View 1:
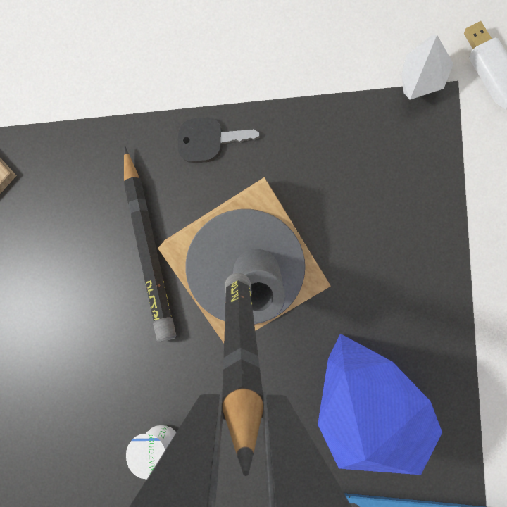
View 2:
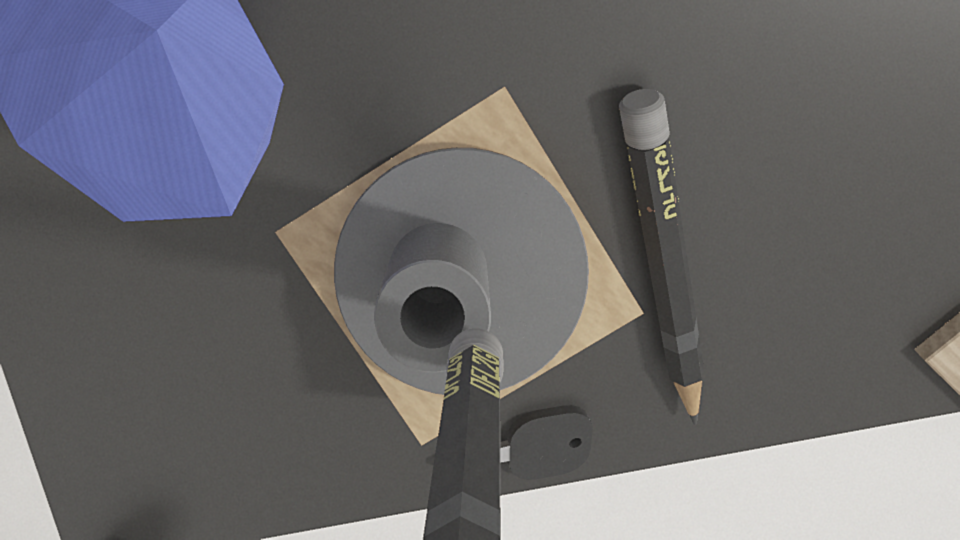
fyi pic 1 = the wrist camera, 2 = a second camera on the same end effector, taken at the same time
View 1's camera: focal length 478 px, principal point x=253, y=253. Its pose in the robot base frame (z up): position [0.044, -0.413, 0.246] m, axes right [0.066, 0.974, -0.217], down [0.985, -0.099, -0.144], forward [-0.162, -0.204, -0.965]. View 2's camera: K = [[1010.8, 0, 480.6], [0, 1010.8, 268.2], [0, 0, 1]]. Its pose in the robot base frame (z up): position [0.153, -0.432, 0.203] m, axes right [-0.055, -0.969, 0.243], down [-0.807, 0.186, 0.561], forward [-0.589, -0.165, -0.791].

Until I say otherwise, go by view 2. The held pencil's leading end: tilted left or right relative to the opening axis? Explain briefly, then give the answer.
Leading end at x=476, y=352
50 mm back along its center line: x=468, y=458
If it were straight, that would be at x=479, y=458
The difference has a component of 10.4 px left
At about 6.84 px/mm, that's 10.4 / 6.84 = 1.5 mm
Its back end leans asin(1.5 / 50) = 2° that way, so its leading end points right
Final answer: right

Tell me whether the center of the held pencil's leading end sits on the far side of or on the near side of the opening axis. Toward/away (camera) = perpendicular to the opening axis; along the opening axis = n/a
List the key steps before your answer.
View 2: leading end at x=476, y=352, opening at x=432, y=317
View 1: leading end at x=237, y=284, opening at x=258, y=296
Let g be the gap along the axis, d the offset away from view 2's camera, and s the offset to the right in view 2
s ≈ 8.7 mm
In view 2 it looks 5.8 mm out along the axis: 0.28 g + 0.96 d - 0.08 s = 5.8
In view 1 it looks -5.7 mm out along the axis: 0.32 g - 0.94 d - 0.11 s = -5.7
Solving: g = 2.7 mm, d = 6.0 mm
Final answer: far side

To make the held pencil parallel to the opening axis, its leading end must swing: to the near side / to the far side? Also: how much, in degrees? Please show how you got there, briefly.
If it were straight, the held pencil would be seen about 18° from end-on
It's seen about 18° from end-on
Its back end leans 18 - 18 = 0°
Final answer: 0 degrees
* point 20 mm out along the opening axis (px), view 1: x=259, y=314
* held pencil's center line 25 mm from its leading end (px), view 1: x=238, y=305
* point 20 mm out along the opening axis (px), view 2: x=428, y=348
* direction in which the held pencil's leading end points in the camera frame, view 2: [0.02, -0.23, 0.97]
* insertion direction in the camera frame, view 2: [-0.01, -0.23, 0.97]
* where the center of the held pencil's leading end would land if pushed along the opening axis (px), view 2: x=475, y=348
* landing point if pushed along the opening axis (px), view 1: x=237, y=282

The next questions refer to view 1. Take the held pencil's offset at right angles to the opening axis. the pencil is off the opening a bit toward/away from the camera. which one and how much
toward, 6.4 mm

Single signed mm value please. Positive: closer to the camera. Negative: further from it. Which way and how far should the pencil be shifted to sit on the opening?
-6.4
